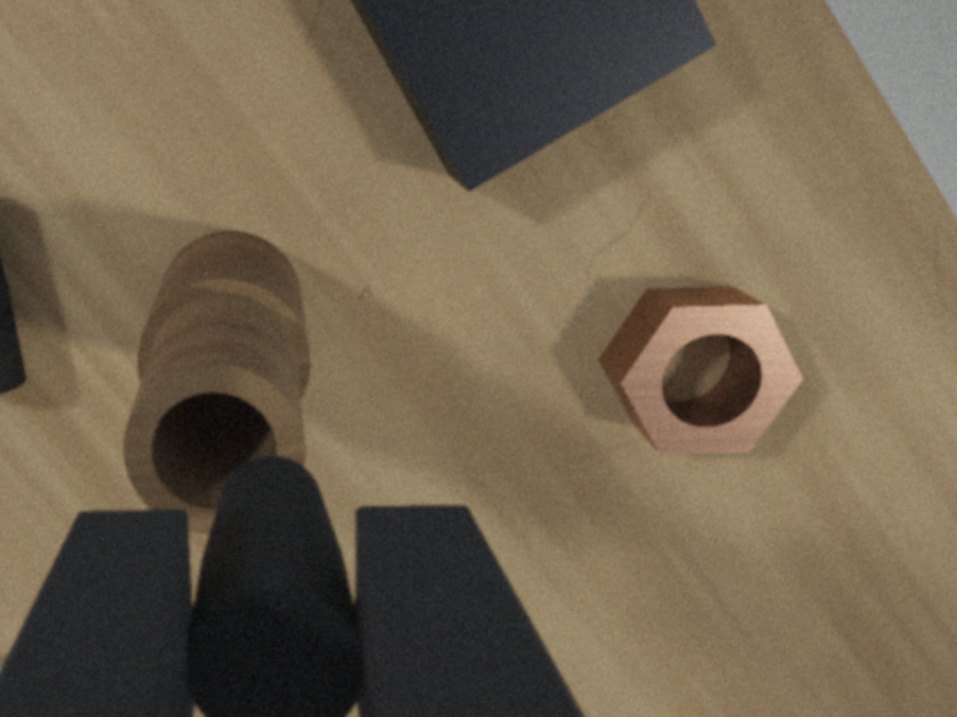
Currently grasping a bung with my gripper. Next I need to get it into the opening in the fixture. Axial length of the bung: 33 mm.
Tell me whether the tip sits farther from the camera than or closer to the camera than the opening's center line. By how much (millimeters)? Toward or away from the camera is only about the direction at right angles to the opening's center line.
3.1 mm farther
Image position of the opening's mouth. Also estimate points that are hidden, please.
(214, 451)
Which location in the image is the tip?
(271, 502)
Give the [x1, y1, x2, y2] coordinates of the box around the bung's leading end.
[220, 455, 321, 548]
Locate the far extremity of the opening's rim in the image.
(212, 509)
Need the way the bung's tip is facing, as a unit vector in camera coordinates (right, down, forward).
[0.03, -0.31, 0.95]
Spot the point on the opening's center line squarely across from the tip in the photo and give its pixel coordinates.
(211, 474)
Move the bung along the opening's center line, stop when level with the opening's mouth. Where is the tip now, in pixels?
(270, 479)
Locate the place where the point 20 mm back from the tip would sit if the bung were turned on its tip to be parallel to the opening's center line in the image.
(272, 591)
